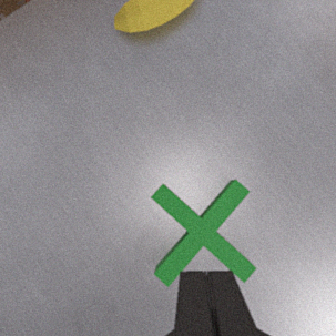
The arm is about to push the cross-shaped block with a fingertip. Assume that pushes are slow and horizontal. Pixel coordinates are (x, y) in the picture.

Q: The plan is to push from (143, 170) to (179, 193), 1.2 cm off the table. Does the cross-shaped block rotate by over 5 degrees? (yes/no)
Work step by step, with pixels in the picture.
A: In the picture, it goes mostly right.
The center of mass is at (201, 230).
The push's line passes above the center of mass.
Pushing right, above the center of mass, turns it clockwise.
Answer: yes
